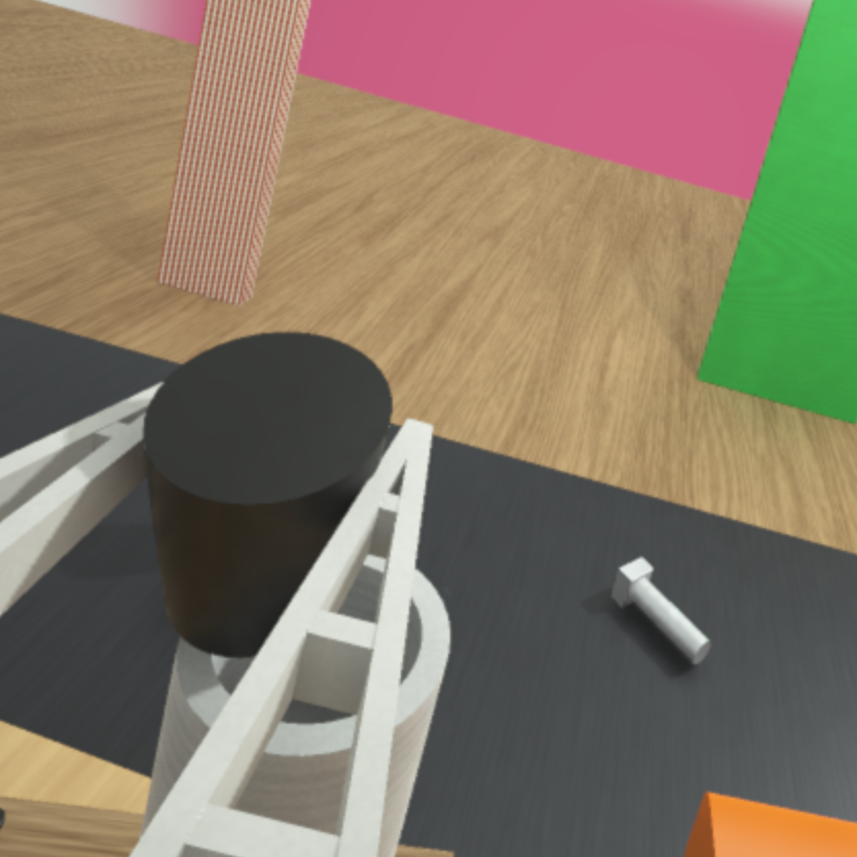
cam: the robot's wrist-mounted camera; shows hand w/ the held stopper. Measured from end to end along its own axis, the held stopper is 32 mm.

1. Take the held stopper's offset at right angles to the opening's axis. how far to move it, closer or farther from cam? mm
closer, 6.0 mm

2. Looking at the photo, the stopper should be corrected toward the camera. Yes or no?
Yes

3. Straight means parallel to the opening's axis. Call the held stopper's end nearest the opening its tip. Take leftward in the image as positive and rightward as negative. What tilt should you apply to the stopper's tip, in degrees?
4°

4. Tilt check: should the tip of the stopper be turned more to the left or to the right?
left

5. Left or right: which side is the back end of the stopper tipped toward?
Left

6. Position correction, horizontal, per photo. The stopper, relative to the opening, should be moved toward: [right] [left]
Right

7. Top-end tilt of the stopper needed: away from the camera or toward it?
The top end needs tilting 14° away from the camera.
